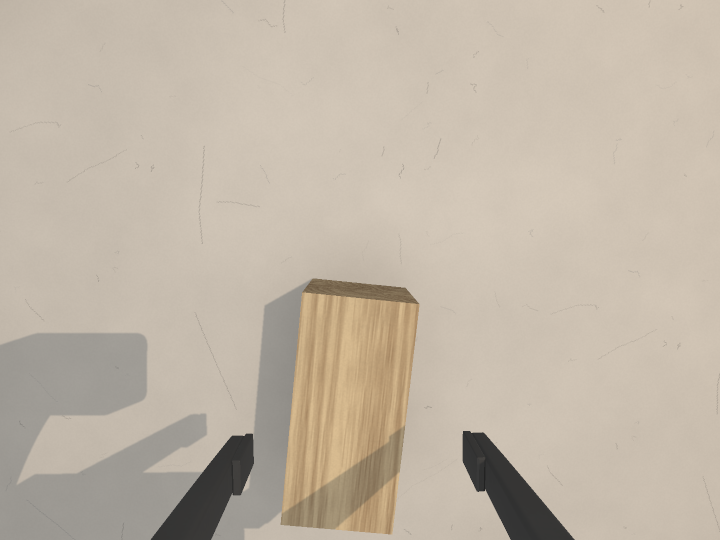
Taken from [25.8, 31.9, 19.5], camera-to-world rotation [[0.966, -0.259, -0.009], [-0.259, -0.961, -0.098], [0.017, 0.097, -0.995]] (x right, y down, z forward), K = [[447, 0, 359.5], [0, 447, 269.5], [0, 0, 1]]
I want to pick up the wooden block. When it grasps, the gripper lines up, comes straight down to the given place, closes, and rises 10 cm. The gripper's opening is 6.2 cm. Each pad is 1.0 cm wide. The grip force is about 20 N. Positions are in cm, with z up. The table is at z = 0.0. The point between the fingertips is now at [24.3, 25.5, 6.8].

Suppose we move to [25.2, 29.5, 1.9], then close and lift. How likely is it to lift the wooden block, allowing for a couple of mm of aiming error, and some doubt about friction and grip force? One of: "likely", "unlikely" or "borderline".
borderline

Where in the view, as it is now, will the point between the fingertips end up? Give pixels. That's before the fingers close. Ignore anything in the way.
[352, 287]
